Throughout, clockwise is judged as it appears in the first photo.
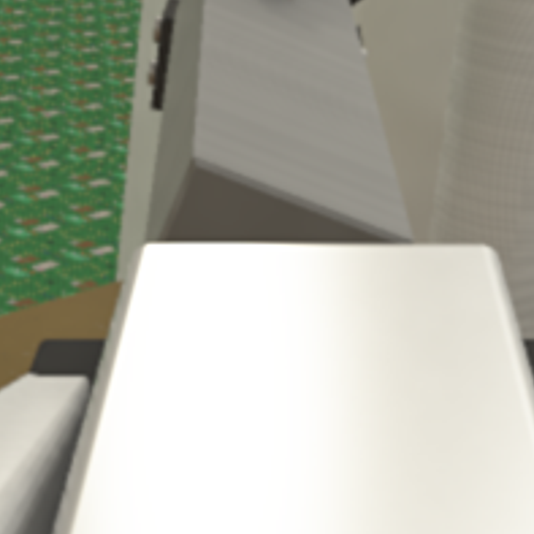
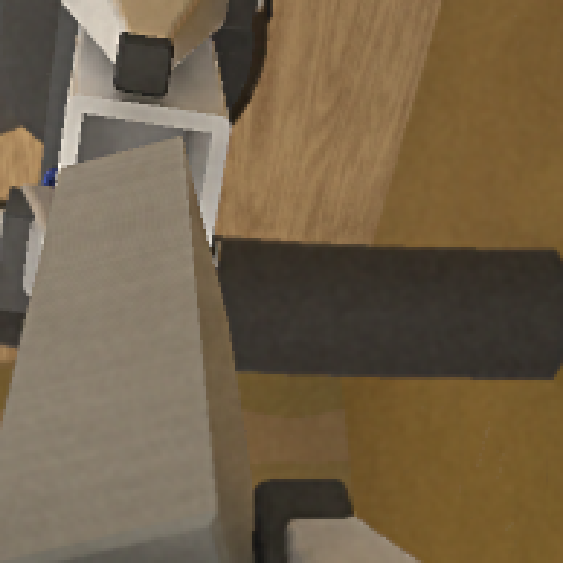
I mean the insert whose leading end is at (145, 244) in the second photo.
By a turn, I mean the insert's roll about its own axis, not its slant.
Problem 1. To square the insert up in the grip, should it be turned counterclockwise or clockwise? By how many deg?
14.1 deg counterclockwise

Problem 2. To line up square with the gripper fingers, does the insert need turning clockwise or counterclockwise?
Counterclockwise
